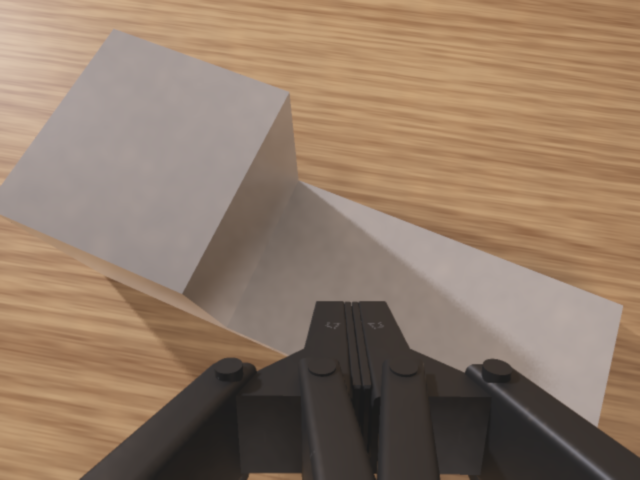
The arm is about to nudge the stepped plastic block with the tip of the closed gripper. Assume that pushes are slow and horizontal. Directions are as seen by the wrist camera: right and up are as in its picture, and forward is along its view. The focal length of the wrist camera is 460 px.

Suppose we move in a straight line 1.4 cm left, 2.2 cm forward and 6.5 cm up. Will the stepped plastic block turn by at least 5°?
No
